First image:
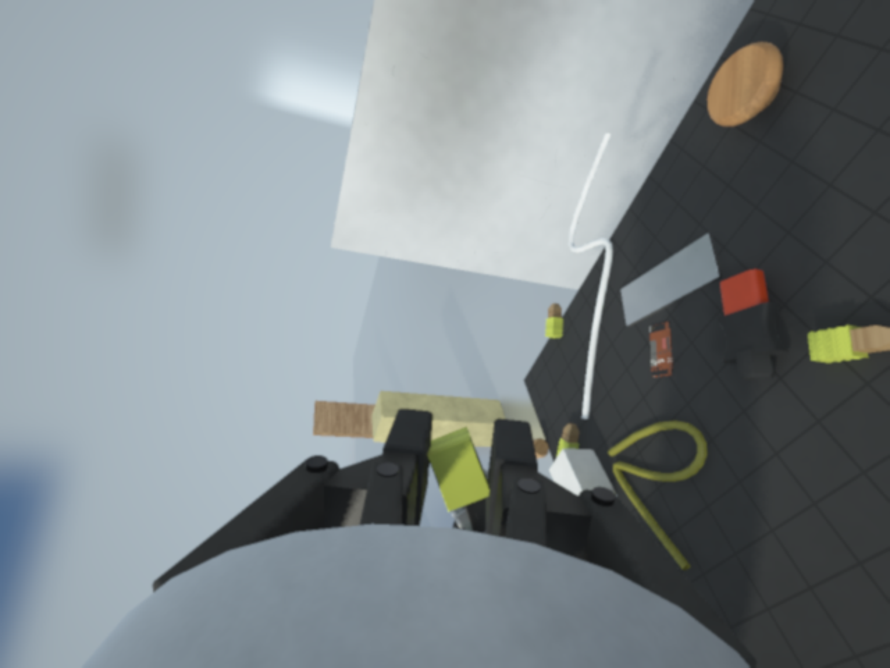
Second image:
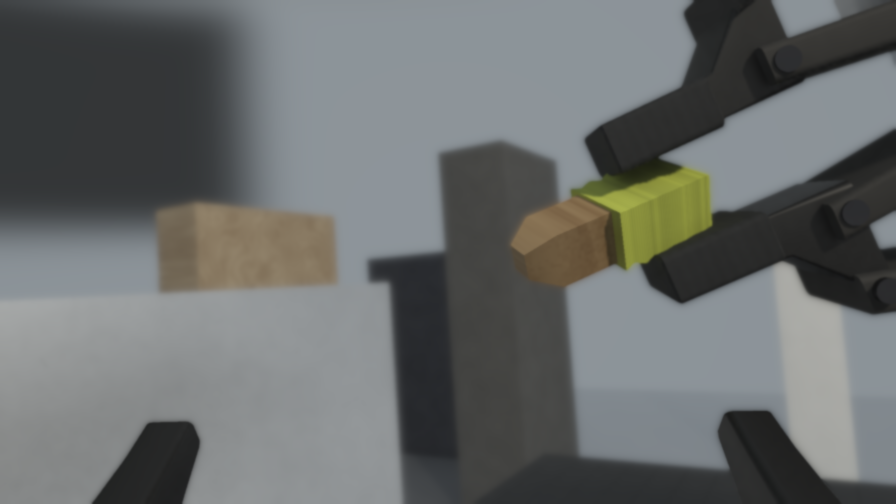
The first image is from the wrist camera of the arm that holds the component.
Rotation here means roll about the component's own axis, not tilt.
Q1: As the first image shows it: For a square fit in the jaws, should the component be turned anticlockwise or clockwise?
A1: clockwise
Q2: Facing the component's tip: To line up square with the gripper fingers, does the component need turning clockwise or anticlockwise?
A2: anticlockwise
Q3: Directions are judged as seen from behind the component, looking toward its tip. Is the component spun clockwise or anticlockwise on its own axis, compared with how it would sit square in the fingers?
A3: anticlockwise
